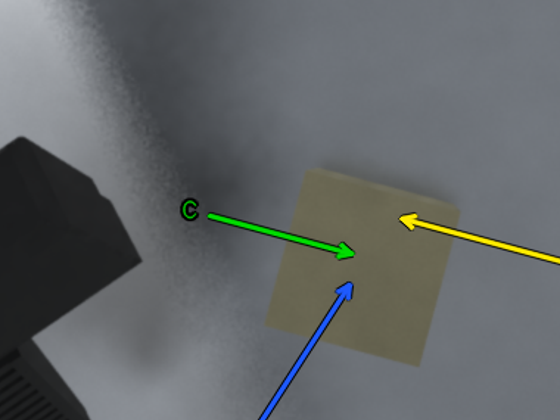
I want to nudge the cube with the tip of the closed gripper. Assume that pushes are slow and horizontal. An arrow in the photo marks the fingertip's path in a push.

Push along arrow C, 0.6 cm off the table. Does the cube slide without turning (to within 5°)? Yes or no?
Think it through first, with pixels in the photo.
The push goes from (209, 215) to (351, 253).
In the photo, it goes mostly right.
The center of mass is at (365, 260). Projected to the push's height, it's at (367, 255).
The push's line passes through the center of mass.
Pushing right, through the center of mass, slides it with almost no turn.
Answer: Yes
